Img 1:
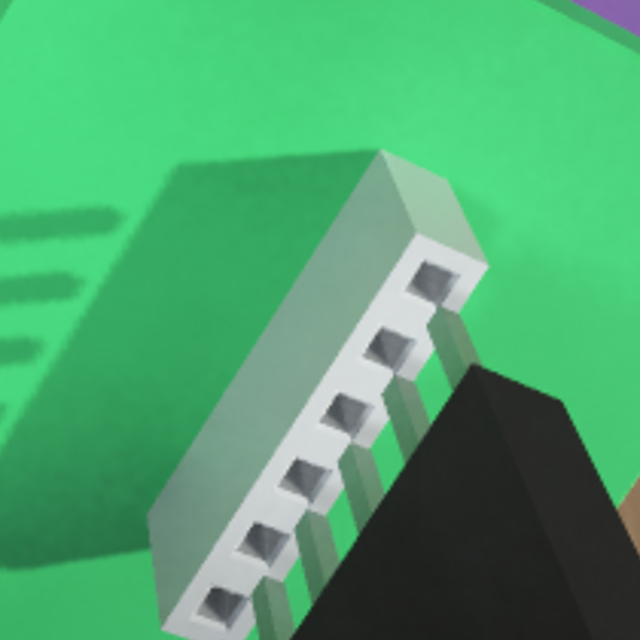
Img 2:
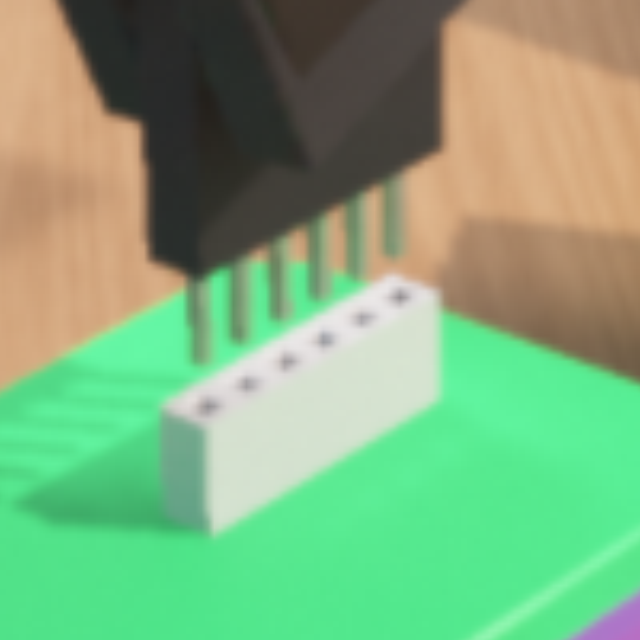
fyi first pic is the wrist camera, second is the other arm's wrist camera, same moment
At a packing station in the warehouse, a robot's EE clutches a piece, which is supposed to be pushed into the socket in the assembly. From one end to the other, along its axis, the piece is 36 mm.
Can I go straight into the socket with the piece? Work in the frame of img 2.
Yes. It's lined up and straight, so guide it straight in.
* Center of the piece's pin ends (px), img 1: (332, 489)
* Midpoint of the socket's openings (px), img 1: (323, 449)
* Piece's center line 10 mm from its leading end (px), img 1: (365, 610)
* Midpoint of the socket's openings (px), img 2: (302, 348)
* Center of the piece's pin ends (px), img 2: (299, 307)
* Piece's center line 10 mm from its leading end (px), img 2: (298, 204)
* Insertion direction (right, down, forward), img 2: [0.07, 0.89, 0.45]
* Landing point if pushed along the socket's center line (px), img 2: (300, 347)
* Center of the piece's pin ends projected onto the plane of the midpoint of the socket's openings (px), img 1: (321, 448)
